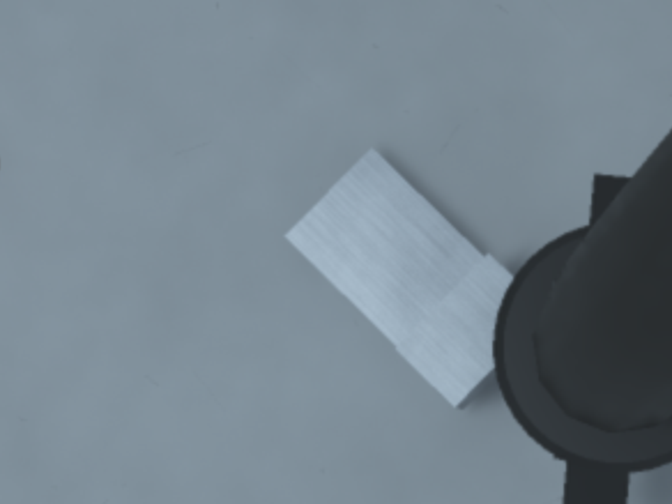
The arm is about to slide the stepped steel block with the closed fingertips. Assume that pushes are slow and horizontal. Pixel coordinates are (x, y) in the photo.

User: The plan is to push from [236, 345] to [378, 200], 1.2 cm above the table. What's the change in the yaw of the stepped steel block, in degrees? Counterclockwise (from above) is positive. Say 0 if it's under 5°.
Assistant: -36
